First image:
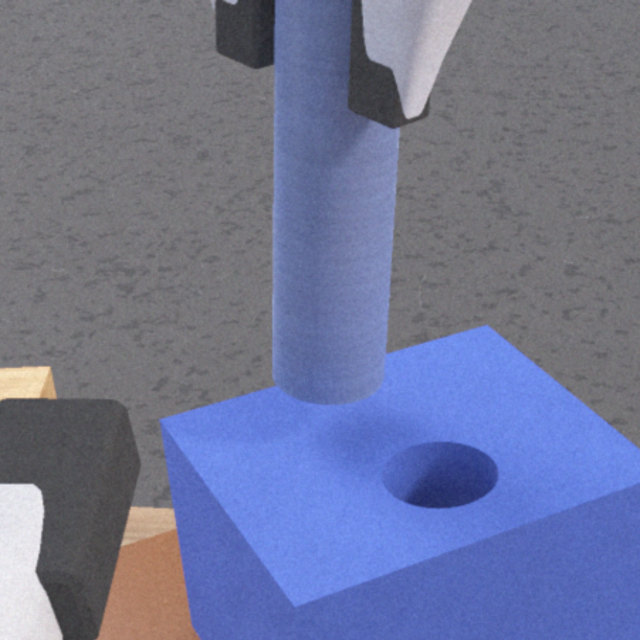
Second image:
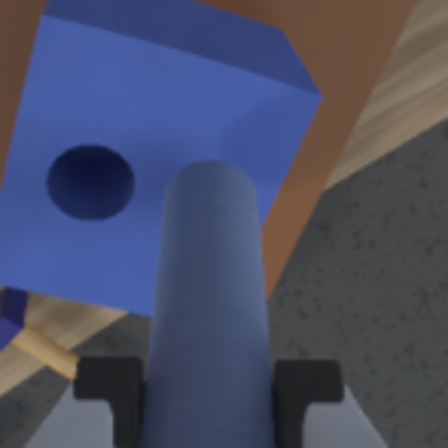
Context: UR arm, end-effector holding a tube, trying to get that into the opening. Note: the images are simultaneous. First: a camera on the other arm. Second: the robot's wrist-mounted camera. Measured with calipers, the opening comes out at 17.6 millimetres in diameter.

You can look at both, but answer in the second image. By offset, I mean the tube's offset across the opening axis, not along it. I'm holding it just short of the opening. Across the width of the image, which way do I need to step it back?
To the left.

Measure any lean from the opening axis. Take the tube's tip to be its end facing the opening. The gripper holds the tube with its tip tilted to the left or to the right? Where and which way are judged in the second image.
The tip is tilted to the right.

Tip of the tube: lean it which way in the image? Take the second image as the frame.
Left

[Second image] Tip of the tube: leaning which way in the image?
Right

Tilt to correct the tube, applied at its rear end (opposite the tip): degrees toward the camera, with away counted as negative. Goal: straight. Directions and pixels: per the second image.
2°

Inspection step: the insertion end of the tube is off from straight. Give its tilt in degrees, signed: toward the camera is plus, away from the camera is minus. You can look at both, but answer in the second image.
2°

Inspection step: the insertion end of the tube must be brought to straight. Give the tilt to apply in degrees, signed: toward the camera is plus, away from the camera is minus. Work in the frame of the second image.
-2°
